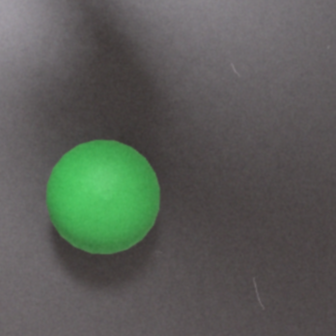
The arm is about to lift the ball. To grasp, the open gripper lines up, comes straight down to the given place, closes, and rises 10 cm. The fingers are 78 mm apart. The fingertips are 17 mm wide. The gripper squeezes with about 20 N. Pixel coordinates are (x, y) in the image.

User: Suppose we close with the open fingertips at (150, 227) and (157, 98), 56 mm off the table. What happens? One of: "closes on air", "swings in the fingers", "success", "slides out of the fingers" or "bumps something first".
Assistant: bumps something first
